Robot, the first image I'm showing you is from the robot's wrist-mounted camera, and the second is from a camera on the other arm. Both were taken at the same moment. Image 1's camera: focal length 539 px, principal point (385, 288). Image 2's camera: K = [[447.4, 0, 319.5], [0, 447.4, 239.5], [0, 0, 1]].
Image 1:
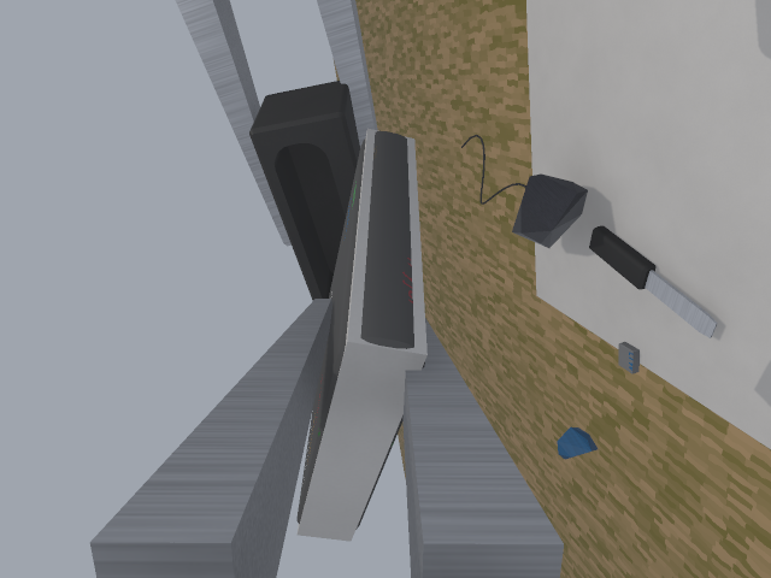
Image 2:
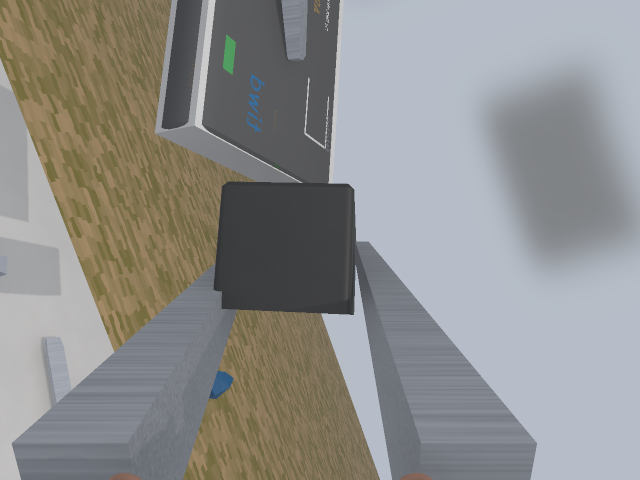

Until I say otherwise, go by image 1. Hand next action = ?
Turn the grasped notebook 24 deg anticlockwise, as seen from its rear end. Move the grasped notebook 15 mm to the left and 15 mm away from the viewer. Then slide it straight in.
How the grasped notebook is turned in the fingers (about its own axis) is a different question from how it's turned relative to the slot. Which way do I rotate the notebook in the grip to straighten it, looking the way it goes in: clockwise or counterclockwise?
counterclockwise
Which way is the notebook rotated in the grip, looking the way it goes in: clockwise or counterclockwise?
clockwise
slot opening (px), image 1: (326, 239)
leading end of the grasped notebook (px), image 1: (366, 233)
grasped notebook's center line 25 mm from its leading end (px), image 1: (363, 276)
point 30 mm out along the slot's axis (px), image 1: (319, 287)
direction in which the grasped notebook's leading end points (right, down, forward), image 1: [0.02, -0.65, 0.76]
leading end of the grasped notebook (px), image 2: (259, 172)
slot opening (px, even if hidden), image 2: (314, 221)
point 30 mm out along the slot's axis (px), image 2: (318, 142)
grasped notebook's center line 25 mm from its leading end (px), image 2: (265, 105)
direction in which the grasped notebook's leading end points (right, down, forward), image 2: [-0.06, 0.99, -0.16]
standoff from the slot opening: 15 mm
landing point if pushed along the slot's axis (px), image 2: (256, 213)
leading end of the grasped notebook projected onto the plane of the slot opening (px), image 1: (367, 211)
